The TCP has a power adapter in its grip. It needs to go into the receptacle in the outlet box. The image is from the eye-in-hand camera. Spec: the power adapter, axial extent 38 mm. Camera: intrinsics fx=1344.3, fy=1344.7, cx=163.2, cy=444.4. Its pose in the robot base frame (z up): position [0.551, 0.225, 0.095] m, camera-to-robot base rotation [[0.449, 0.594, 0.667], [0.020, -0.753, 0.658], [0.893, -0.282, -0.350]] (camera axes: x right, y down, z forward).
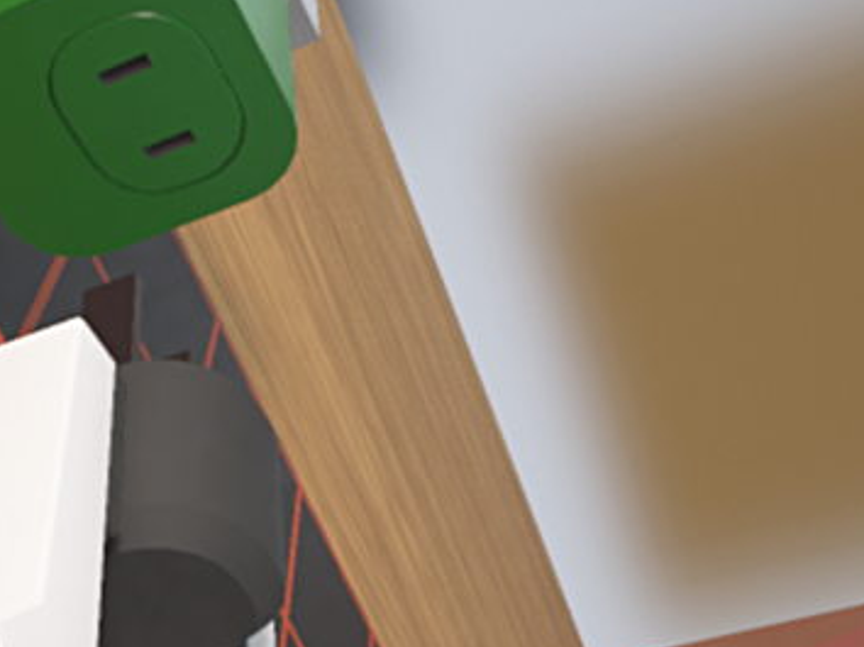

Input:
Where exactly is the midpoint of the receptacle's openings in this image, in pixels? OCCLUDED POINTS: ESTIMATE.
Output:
(147, 108)
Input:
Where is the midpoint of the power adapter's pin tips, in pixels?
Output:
(140, 323)
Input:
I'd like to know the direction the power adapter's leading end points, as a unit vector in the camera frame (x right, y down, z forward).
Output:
[0.02, -0.75, 0.66]
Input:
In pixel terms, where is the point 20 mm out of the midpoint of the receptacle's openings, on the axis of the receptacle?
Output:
(143, 206)
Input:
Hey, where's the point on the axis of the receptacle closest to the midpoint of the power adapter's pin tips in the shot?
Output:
(137, 327)
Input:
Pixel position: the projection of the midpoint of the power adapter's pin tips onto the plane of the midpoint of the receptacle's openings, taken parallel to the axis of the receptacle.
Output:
(150, 103)
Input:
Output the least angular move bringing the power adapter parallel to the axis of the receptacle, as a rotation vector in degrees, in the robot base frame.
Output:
[0, 0, 0]
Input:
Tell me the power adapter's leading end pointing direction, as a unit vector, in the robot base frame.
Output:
[0.00, 1.00, 0.00]
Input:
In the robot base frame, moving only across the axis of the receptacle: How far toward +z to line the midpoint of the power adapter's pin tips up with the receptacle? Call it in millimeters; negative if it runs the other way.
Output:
-0.6
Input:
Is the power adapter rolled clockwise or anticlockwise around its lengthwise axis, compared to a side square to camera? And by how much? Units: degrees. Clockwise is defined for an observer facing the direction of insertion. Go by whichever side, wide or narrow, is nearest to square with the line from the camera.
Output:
Anticlockwise, 29°
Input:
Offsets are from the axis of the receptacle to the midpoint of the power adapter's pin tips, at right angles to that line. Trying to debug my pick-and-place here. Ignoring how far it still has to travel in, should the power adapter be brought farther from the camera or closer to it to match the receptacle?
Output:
Farther
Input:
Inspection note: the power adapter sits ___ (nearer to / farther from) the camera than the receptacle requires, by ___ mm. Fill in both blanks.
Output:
Nearer to, 0.7 mm
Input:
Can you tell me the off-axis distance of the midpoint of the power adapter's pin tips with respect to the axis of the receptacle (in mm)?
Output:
0.8 mm
